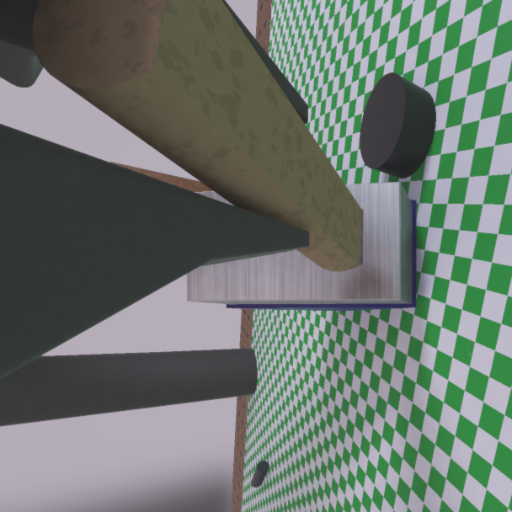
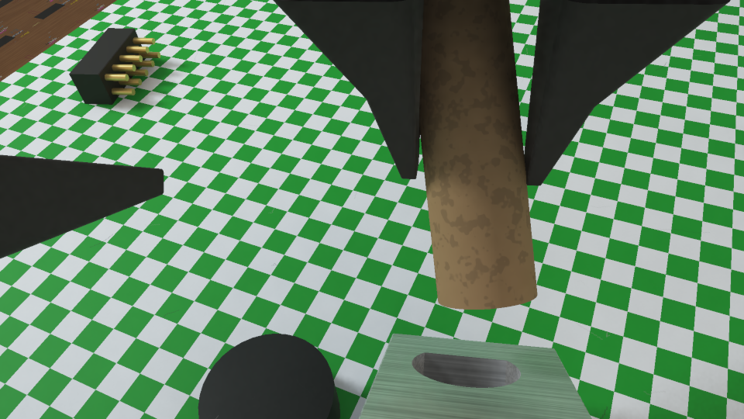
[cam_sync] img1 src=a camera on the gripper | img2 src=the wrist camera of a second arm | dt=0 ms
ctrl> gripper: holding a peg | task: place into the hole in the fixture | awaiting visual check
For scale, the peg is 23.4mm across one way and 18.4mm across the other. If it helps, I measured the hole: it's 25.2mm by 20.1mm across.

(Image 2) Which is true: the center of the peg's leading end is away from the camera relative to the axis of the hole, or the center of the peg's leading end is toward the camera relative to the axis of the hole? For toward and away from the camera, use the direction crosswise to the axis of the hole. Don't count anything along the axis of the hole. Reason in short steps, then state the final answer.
Image 2: leading end at (486, 297), hole at (465, 366)
Image 1: leading end at (340, 237), hole at (343, 237)
Let g be the gap along the axis, d the offset away from image 2's camera, and s the offset to the right in image 2
s ≈ 3.9 mm
In image 2 it looks 16.6 mm out along the axis: 0.94 g + 0.33 d = 16.6
In image 1 it looks 0.9 mm out along the axis: 0.43 g - 0.78 d - 0.45 s = 0.9
Solving: g = 15.8 mm, d = 5.3 mm
Answer: away
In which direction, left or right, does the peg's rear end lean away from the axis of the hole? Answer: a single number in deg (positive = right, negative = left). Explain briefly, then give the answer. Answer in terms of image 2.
Leading end at (486, 297)
50 mm back along its center line: (465, 87)
If it were straight, that would be at (501, 85)
The difference has a component of 35.3 px left
At about 4.36 px/mm, that's 35.3 / 4.36 = 8.1 mm
Its rear end leans asin(8.1 / 50) = 9° that way, so its leading end points right
Answer: -9
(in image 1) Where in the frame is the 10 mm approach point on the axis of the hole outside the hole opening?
(332, 229)
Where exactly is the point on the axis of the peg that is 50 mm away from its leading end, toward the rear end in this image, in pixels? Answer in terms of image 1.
(230, 122)
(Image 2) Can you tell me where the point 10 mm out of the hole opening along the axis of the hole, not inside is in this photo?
(468, 325)
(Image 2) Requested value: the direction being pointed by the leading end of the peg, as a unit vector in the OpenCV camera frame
[0.11, 0.99, 0.06]
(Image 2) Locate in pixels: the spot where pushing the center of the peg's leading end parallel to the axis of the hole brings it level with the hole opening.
(482, 361)
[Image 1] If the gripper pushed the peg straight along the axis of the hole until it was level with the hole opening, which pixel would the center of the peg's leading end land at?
(357, 247)
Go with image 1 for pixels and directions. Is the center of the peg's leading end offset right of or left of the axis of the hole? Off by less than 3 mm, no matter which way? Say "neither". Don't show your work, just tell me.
right
